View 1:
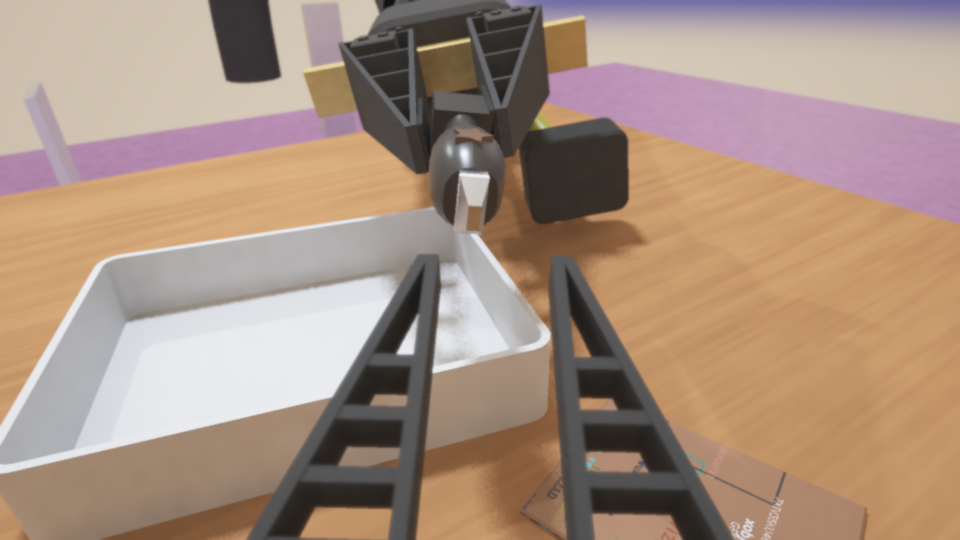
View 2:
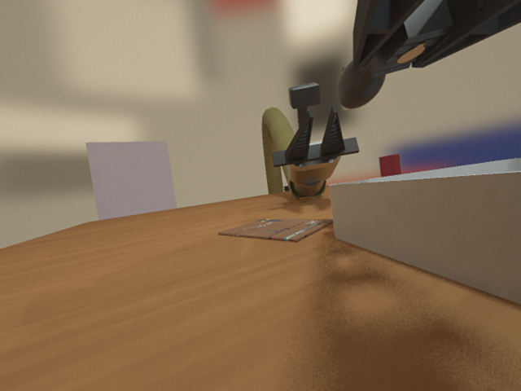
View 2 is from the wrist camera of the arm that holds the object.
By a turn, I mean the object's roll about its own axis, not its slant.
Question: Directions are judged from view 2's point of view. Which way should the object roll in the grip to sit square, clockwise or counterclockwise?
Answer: Clockwise

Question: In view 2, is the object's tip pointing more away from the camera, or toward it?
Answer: Away

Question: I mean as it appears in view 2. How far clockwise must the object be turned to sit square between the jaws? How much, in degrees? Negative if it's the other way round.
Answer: 16

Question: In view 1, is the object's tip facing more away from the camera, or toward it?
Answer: Toward

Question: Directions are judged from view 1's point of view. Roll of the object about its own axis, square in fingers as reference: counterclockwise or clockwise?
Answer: Clockwise
